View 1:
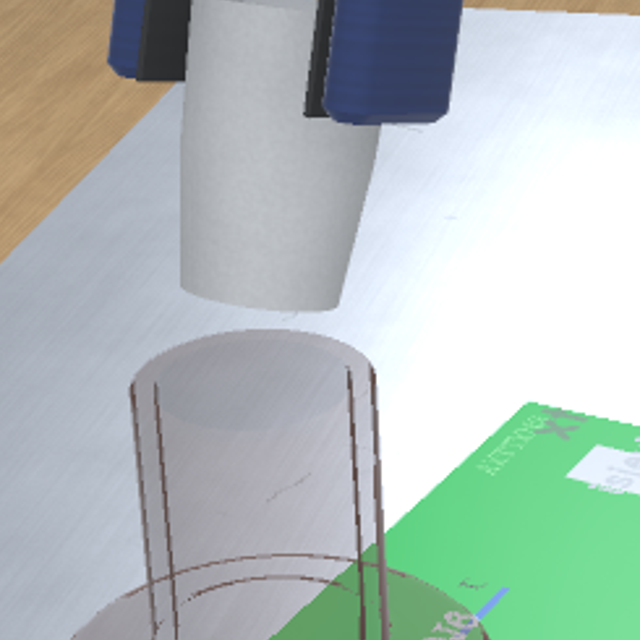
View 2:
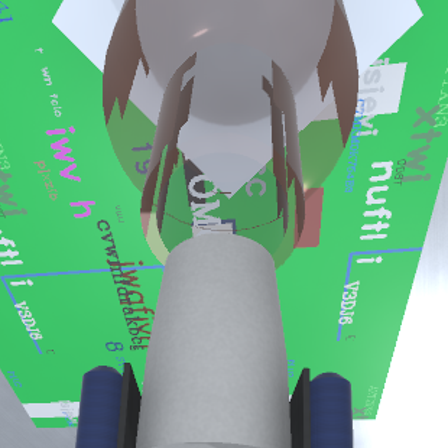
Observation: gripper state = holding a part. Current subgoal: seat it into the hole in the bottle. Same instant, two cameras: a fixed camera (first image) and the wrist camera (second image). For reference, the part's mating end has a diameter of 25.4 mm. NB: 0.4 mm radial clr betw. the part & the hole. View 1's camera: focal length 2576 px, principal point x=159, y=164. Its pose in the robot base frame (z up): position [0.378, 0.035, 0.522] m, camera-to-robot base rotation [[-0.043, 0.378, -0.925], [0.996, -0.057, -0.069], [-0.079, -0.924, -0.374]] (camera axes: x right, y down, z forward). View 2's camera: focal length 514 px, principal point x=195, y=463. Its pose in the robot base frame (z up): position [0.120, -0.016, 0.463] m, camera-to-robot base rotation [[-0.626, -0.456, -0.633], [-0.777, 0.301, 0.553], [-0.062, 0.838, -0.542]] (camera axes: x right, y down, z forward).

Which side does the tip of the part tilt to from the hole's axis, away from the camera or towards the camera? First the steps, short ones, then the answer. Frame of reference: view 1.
If it were straight, the part would be seen about 65° from end-on
It's seen about 80° from end-on
Its tail end leans 80 - 65 = 15° away from the camera, so its tip points towards the camera
=> Towards
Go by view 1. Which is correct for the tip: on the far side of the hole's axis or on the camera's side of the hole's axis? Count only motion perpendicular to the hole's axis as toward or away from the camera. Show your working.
View 1: tip at x=259, y=294, hole at x=252, y=383
View 2: tip at x=219, y=270, hole at x=221, y=221
Let g be the gap along the axis, d the offset away from view 1's camera, and s the offset to the right in view 1
s ≈ 1.7 mm
In view 1 it looks 11.5 mm out along the axis: 0.89 g + 0.45 d = 11.5
In view 2 it looks 0.1 mm across the axis (right is positive): 0.67 d - 0.75 s = 0.1
Solving: g = 11.9 mm, d = 2.1 mm
=> Far side
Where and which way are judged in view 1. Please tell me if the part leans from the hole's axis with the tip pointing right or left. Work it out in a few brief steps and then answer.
Tip at x=259, y=294
30 mm back along its center line: x=288, y=68
If it were straight, that would be at x=244, y=80
The difference has a component of 45.2 px right
At about 7.82 px/mm, that's 45.2 / 7.82 = 5.8 mm
Its tail end leans asin(5.8 / 30) = 11° that way, so its tip points left
=> Left
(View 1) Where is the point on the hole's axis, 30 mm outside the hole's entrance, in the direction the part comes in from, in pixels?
x=237, y=173
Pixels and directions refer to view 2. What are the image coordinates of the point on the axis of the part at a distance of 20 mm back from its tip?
x=216, y=366
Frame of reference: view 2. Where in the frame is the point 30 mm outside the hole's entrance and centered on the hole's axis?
x=215, y=325
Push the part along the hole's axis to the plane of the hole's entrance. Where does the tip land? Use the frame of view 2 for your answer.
x=221, y=233
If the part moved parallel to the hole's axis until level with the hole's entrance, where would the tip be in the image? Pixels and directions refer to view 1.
x=265, y=375
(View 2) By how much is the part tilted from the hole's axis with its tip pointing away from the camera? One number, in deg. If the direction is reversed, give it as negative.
-18
